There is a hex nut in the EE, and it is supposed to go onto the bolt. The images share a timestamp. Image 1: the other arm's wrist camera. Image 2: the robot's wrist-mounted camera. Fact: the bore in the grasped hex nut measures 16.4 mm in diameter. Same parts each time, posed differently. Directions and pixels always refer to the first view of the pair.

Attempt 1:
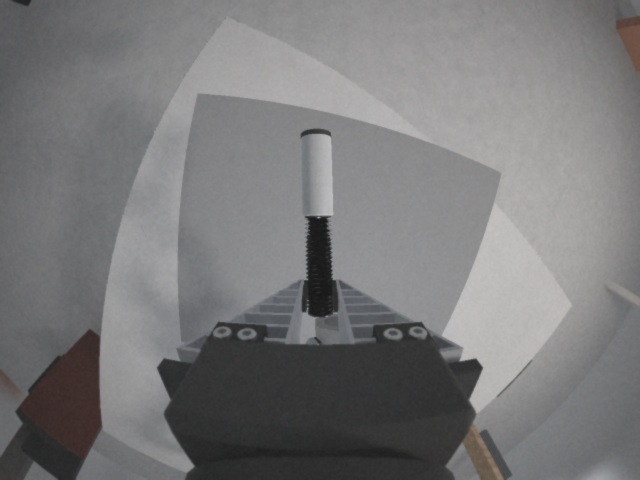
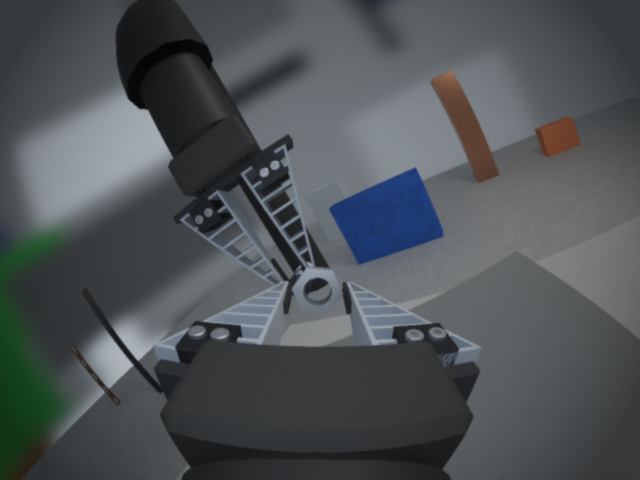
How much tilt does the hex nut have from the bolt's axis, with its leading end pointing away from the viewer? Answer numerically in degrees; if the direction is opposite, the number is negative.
-0.1
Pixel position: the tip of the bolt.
(320, 313)
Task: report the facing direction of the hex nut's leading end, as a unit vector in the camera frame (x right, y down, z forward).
[-0.03, -1.00, -0.08]

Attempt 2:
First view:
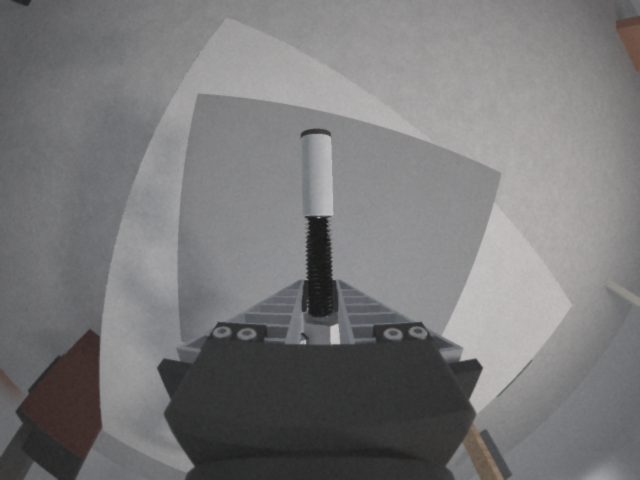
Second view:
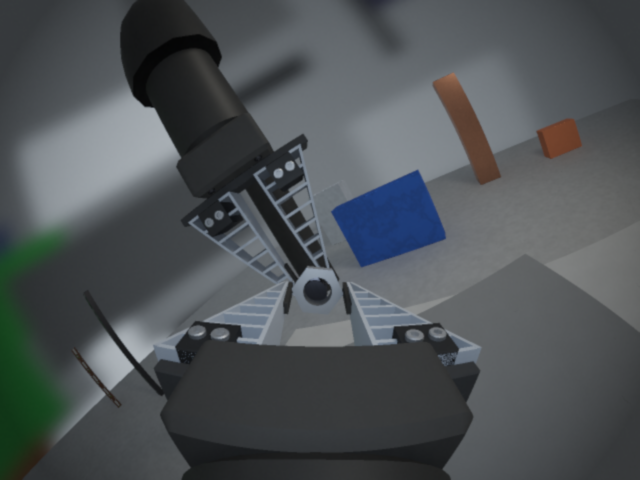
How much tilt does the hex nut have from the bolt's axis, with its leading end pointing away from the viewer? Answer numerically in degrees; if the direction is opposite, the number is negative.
-0.7
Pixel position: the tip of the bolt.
(320, 313)
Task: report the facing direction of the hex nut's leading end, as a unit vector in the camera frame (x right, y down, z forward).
[-0.02, -1.00, -0.10]

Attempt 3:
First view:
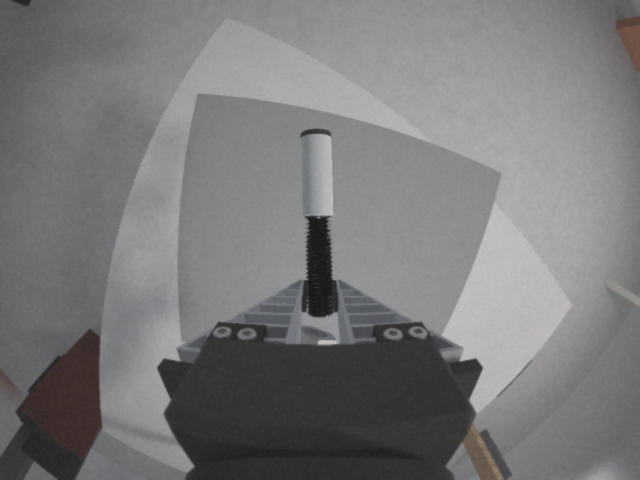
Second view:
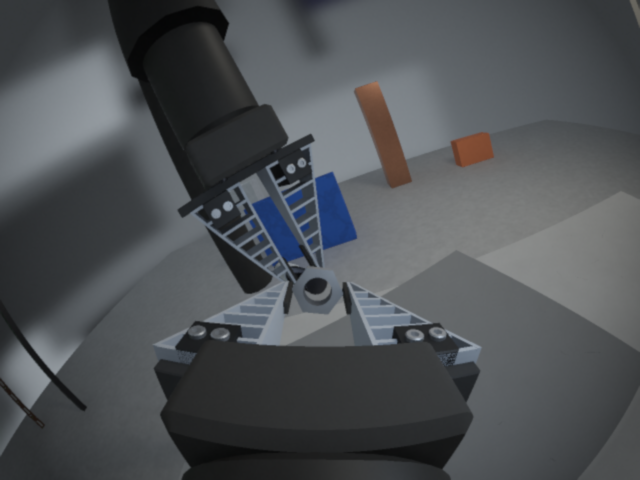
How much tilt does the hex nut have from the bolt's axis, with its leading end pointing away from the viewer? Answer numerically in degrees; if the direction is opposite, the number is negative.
10.8
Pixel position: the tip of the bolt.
(320, 313)
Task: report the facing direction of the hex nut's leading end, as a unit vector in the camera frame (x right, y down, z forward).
[0.27, -0.96, 0.11]

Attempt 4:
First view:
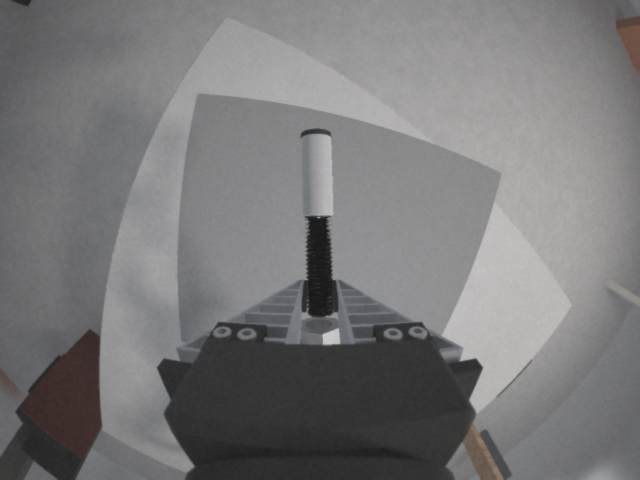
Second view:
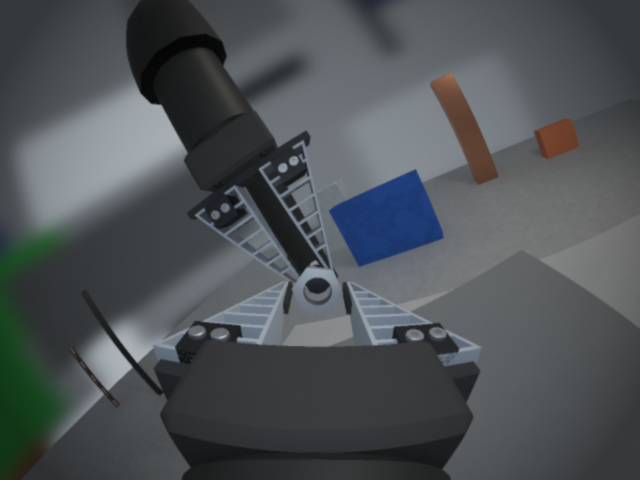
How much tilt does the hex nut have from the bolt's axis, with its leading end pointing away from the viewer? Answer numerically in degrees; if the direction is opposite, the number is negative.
0.5
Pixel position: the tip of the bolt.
(320, 313)
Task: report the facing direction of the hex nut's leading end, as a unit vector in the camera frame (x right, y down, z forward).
[-0.04, -1.00, -0.08]

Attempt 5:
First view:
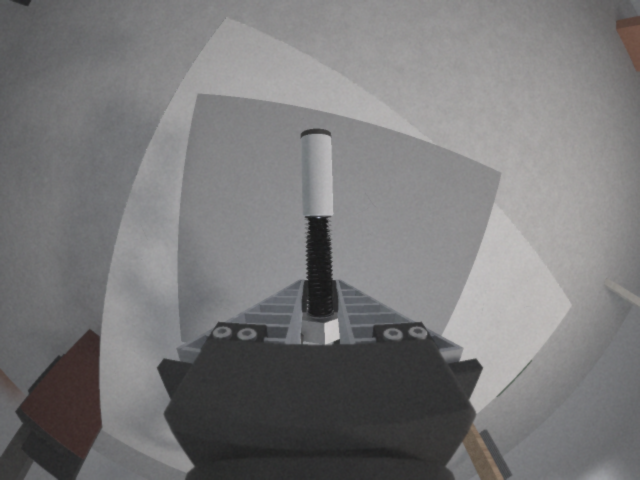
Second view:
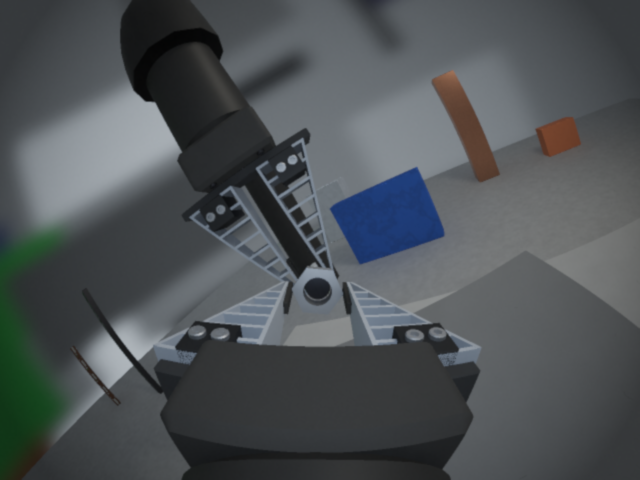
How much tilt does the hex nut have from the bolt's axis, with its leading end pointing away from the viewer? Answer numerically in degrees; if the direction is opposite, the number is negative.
0.0
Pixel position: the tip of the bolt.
(320, 313)
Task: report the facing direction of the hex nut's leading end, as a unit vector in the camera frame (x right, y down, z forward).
[-0.03, -1.00, -0.08]

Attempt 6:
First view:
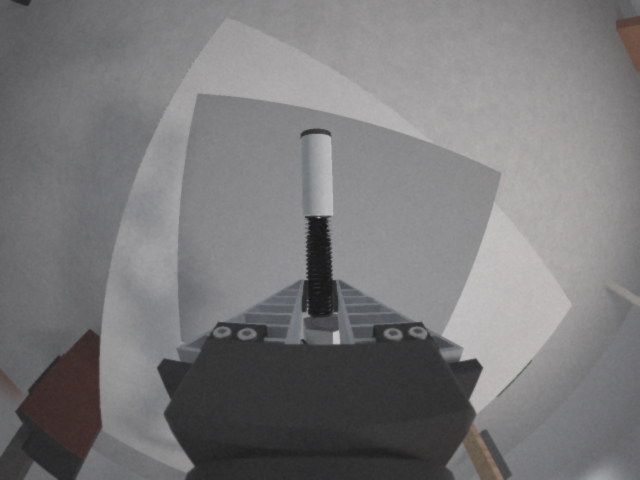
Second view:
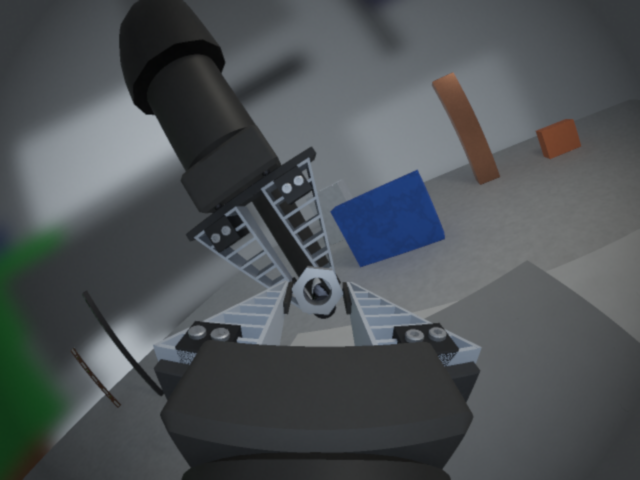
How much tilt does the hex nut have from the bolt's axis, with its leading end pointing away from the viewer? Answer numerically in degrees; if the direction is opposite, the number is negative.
0.0
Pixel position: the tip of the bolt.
(320, 313)
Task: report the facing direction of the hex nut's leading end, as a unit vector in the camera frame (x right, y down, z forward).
[-0.03, -1.00, -0.08]
